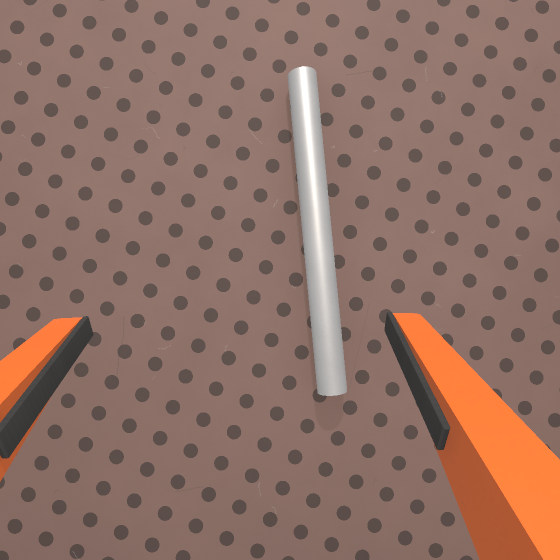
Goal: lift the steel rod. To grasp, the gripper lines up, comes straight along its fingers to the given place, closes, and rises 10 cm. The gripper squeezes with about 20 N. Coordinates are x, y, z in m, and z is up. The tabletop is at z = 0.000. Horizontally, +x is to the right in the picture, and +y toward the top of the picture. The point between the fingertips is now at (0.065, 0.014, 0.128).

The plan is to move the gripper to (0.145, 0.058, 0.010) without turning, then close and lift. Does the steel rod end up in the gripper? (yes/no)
no

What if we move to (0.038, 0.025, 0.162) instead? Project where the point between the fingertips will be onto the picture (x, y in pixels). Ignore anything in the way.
(79, 279)

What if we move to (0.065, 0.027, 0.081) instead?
(250, 281)
